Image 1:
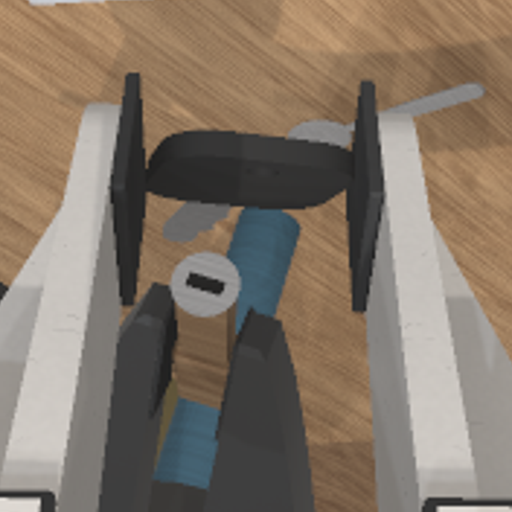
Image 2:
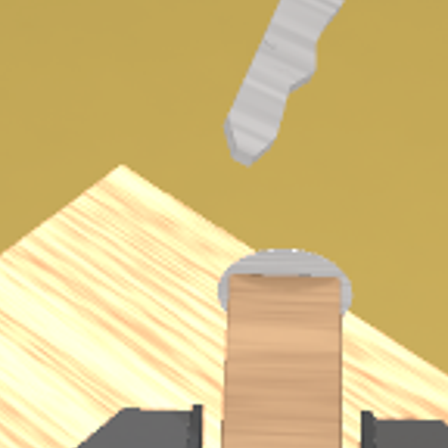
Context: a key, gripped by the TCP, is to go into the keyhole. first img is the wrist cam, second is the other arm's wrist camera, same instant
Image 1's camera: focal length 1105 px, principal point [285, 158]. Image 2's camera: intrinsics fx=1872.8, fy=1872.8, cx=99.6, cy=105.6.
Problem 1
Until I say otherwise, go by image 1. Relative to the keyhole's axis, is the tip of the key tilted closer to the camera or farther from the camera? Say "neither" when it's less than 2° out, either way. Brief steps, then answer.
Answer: Tip at [178, 235]
50 mm back along its center line: [263, 159]
If it were straight, that would be at [162, 59]
The difference has a component of 92.4 px closer to the camera
At about 7.15 px/mm, that's 92.4 / 7.15 = 12.9 mm
Its tail end leans asin(12.9 / 50) = 15° that way, so its tip points farther from the camera
Final answer: farther

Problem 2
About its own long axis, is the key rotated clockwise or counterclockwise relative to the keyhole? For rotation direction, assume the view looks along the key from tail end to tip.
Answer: counterclockwise

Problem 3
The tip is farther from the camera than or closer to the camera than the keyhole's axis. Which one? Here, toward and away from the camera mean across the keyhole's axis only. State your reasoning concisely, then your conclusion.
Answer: Image 1: tip at [178, 235], keyhole at [205, 283]
Image 2: tip at [243, 157], keyhole at [284, 294]
Let g be the gap along the axis, d the offset away from image 1's camera, and s the offset to the right in image 1
s ≈ -4.0 mm
In image 1 it looks 7.9 mm out along the axis: 0.38 g + 0.92 d + 0.02 s = 7.9
In image 2 it looks 12.9 mm out along the axis: 0.76 g - 0.6 d - 0.25 s = 12.9
Solving: g = 17.0 mm, d = 1.7 mm
Final answer: farther

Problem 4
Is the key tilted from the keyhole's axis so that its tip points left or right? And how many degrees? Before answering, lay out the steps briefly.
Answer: Tip at [178, 235]
50 mm back along its center line: [263, 159]
If it were straight, that would be at [162, 59]
The difference has a component of 93.5 px right
At about 8.39 px/mm, that's 93.5 / 8.39 = 11.1 mm
Its tail end leans asin(11.1 / 50) = 13° that way, so its tip points left
Final answer: 13° left

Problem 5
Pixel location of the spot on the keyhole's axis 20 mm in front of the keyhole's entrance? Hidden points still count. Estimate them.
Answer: [203, 234]

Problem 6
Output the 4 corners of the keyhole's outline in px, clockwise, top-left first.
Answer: [189, 271], [226, 282], [221, 296], [184, 285]

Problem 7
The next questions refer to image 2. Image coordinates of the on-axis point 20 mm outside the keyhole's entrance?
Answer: [288, 137]

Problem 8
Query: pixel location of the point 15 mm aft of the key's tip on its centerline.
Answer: [293, 43]

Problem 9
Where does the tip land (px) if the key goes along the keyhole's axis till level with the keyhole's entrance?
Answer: [236, 292]

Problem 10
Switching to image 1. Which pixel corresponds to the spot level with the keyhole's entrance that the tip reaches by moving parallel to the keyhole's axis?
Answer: [182, 277]
